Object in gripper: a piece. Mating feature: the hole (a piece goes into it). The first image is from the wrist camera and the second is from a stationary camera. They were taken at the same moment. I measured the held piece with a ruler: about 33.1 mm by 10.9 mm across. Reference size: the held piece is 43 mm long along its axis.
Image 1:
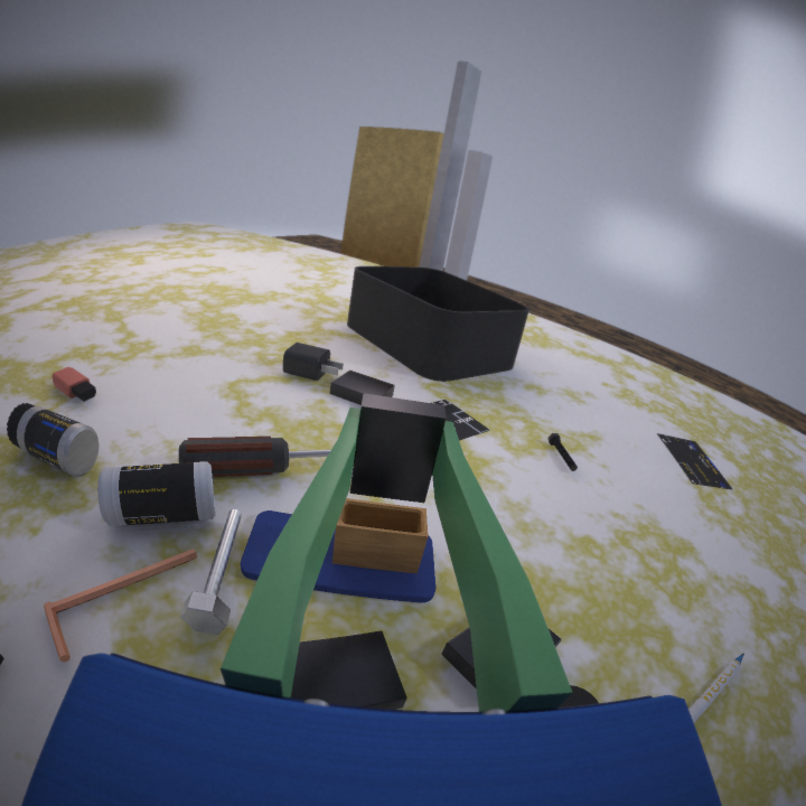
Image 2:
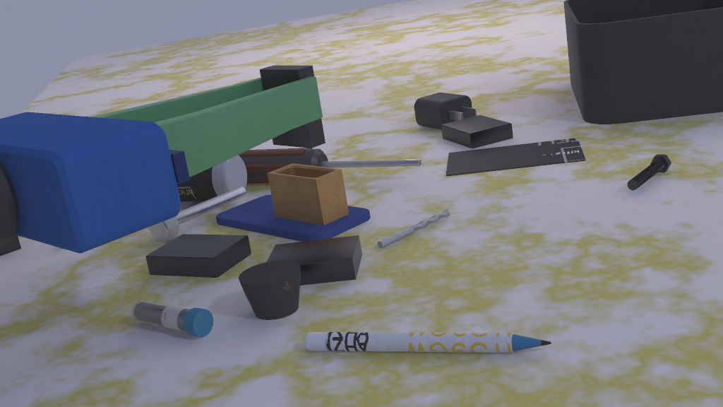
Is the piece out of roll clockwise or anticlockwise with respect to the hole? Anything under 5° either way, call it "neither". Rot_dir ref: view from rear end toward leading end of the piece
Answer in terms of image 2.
neither

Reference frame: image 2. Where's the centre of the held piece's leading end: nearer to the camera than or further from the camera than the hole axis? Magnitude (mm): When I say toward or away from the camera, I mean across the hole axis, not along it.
further, 0.1 mm

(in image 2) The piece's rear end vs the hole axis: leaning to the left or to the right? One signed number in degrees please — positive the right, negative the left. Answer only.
0.1

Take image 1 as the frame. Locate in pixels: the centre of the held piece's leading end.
[387, 490]

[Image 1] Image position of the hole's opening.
[383, 516]

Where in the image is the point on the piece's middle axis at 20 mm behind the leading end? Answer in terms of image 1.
[394, 453]

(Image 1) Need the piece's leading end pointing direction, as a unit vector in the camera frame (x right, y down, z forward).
[-0.16, 0.87, 0.47]

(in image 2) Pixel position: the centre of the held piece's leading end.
[299, 143]

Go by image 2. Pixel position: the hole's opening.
[303, 171]

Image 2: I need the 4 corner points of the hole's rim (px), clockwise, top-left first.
[273, 172], [292, 165], [334, 170], [316, 177]

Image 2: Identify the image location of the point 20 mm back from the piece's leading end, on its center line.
[292, 108]

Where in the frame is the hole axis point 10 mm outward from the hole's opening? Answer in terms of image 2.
[300, 154]

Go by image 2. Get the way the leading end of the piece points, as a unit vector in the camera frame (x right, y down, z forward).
[0.15, 0.95, 0.29]

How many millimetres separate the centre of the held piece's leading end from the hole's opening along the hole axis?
15.9 mm

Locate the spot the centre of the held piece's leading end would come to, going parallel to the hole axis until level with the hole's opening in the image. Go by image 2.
[303, 171]

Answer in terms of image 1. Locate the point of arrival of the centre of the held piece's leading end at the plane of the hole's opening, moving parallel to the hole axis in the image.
[382, 516]
